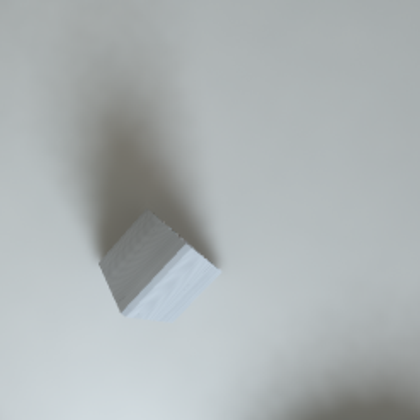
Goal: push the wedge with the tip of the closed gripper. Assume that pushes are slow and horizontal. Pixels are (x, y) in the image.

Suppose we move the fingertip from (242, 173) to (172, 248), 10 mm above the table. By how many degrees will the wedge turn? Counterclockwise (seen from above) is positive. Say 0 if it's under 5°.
0
